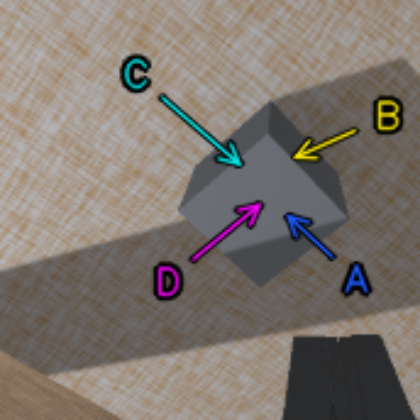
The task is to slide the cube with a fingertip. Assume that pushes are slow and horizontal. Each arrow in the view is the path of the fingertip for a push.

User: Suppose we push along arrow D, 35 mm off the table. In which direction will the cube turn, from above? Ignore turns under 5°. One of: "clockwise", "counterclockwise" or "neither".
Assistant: neither
